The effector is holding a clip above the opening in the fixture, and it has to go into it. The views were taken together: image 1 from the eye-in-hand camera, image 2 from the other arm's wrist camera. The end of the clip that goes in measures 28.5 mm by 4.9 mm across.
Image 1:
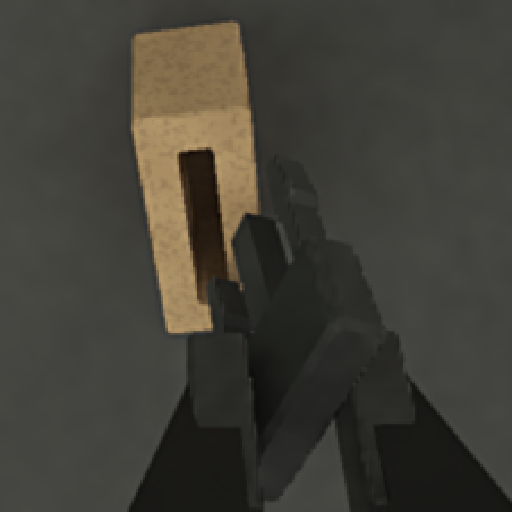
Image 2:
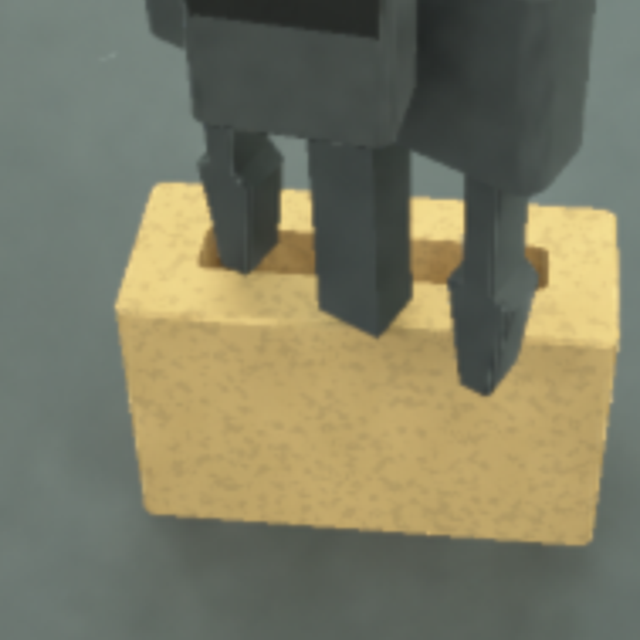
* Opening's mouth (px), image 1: (205, 231)
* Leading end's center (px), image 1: (251, 228)
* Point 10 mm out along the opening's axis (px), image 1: (208, 272)
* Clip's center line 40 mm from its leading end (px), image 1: (304, 417)
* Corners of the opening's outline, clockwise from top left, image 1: (176, 151), (213, 146), (231, 301), (198, 305)
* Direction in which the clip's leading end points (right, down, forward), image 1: [-0.11, -0.71, 0.70]
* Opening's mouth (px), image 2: (374, 257)
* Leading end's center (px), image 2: (365, 308)
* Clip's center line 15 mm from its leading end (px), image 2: (360, 174)
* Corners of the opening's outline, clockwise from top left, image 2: (207, 225), (549, 247), (548, 291), (195, 268)
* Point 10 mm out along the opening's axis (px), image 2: (373, 163)
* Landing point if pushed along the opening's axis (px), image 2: (365, 316)
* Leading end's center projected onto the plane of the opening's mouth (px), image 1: (251, 225)

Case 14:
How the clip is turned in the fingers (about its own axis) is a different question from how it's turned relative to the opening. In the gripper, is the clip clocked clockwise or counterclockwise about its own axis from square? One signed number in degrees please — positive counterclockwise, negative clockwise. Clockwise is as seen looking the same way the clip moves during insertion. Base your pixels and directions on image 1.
-21

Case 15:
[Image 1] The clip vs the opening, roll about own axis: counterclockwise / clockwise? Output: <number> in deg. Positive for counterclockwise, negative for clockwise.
-28

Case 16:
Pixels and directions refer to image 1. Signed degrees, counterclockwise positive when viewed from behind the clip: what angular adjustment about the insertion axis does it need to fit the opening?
+28

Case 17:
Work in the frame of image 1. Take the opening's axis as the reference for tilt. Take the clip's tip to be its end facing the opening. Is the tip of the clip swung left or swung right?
It's swung left.

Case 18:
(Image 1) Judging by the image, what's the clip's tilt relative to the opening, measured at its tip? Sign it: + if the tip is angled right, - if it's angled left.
-5°

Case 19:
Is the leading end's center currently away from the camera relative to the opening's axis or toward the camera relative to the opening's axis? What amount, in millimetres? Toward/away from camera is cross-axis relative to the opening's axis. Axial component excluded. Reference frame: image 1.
Toward, 0.1 mm
